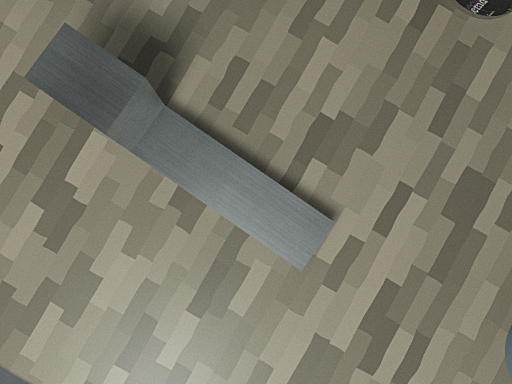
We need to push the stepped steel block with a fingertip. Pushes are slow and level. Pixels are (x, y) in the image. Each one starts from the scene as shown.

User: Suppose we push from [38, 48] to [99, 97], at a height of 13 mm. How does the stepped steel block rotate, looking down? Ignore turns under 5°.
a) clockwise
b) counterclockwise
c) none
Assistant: c

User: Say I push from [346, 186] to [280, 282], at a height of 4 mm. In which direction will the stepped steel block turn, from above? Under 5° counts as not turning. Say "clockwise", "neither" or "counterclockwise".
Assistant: clockwise

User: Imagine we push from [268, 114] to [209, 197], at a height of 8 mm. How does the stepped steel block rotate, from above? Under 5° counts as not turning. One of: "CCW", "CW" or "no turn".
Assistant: CW

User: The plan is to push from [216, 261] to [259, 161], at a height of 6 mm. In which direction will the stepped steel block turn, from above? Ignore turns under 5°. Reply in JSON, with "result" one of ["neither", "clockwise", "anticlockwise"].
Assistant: {"result": "anticlockwise"}
